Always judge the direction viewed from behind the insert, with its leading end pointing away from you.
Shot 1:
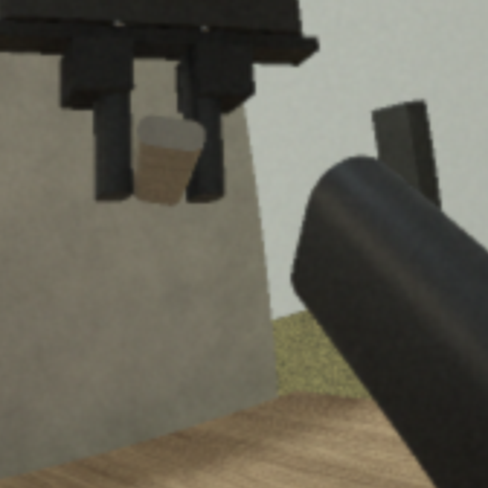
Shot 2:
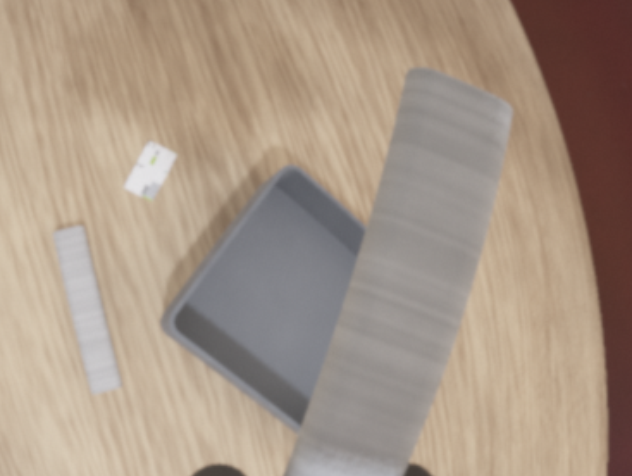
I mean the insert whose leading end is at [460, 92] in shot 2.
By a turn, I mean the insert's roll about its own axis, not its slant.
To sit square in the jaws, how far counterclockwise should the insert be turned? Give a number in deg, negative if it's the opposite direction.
-10.7

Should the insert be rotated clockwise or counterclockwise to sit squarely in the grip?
clockwise

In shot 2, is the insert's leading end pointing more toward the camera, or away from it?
away
